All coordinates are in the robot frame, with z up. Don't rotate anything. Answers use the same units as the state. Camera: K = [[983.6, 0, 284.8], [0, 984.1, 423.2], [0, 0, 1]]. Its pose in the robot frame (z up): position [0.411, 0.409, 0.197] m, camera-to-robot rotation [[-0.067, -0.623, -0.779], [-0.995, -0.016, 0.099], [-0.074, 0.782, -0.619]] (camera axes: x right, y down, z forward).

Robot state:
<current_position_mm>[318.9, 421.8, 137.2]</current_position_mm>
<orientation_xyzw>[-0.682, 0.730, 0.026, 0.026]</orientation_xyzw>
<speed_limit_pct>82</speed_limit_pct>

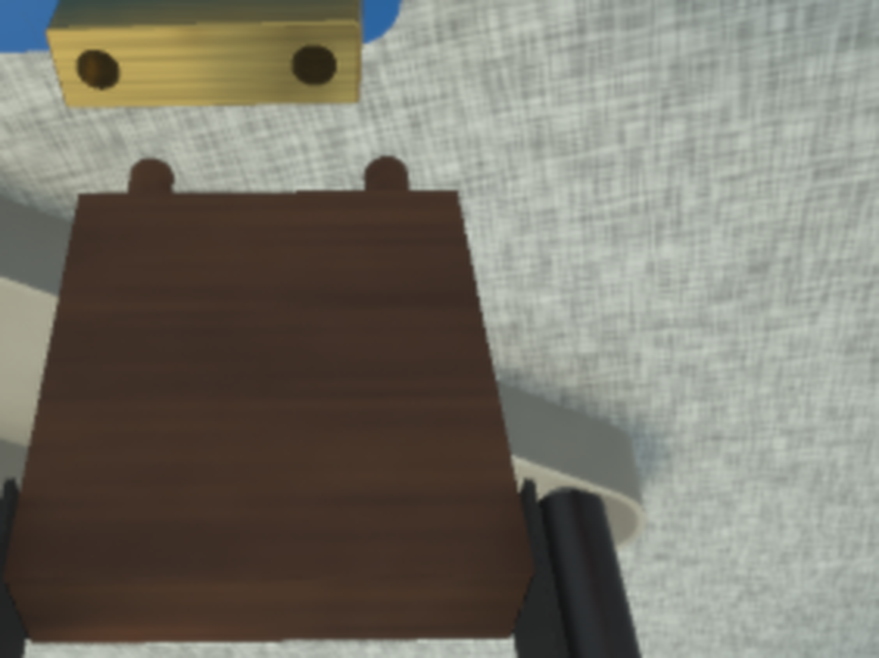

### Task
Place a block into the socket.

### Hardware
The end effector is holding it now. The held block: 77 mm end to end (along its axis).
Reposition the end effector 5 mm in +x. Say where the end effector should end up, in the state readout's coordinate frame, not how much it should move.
[323.9, 421.8, 137.2]
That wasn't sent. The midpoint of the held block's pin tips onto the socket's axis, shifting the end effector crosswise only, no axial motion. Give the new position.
[324.4, 433.9, 137.2]
